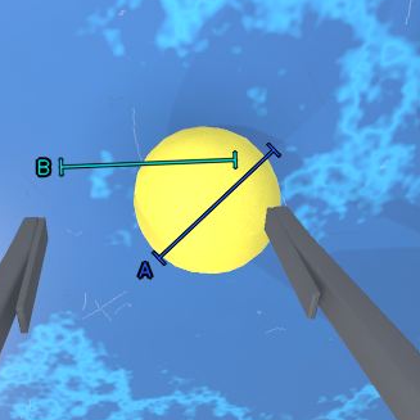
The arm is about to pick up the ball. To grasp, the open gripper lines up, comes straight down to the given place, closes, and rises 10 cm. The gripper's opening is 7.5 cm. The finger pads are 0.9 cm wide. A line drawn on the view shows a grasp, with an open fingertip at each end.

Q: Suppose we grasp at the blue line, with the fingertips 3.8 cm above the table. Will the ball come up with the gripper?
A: Yes.
